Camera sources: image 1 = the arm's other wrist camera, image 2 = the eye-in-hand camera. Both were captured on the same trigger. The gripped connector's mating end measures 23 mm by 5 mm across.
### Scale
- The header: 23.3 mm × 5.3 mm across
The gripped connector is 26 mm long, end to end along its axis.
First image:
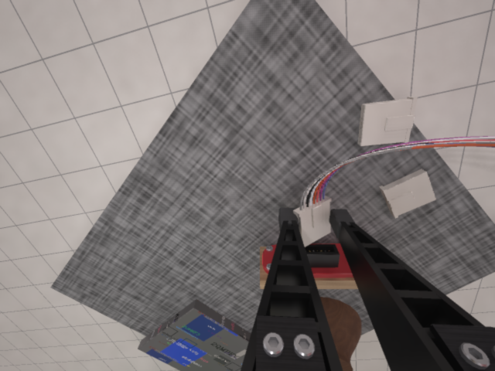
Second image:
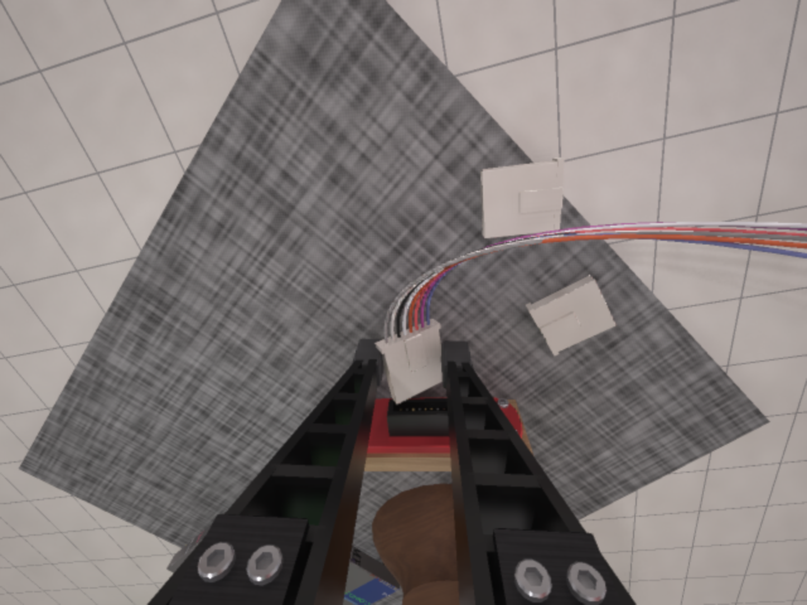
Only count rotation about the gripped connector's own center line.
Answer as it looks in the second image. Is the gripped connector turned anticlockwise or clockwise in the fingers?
anticlockwise
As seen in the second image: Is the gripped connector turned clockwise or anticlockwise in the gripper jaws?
anticlockwise
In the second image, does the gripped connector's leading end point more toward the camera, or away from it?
away
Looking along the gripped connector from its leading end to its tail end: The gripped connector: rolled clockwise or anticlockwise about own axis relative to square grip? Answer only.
clockwise
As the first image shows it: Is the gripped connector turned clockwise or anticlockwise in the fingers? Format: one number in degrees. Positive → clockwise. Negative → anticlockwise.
-31
